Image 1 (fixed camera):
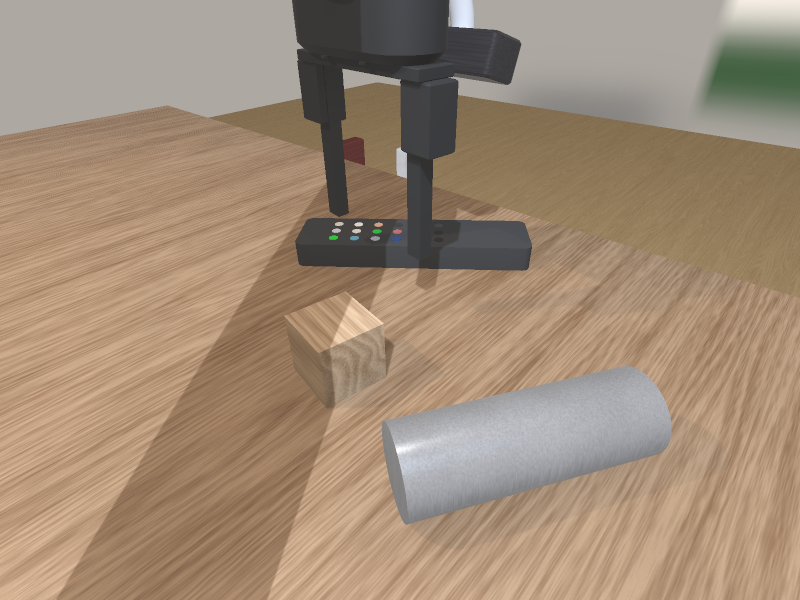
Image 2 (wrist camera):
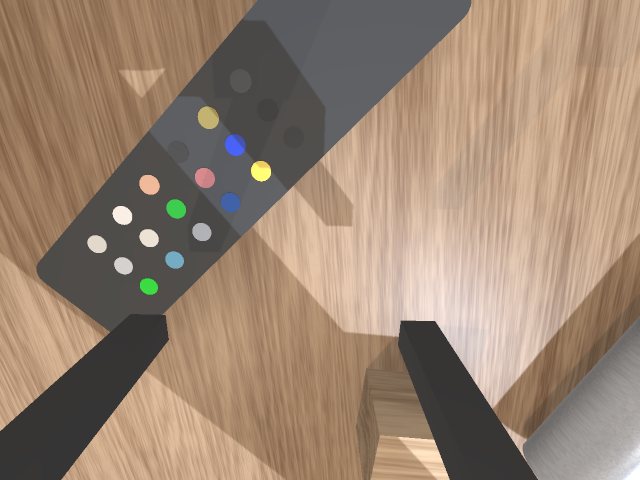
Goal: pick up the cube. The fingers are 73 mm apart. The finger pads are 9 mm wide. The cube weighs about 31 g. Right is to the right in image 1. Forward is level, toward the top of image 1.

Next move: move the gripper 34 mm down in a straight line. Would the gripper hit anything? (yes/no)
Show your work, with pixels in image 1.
Path of the gripper's tip: (375, 233) to (378, 277)
Height above the table: 43 mm to 9 mm
After 25 mm, a finger hits the remote at (337, 245).
Answer: yes
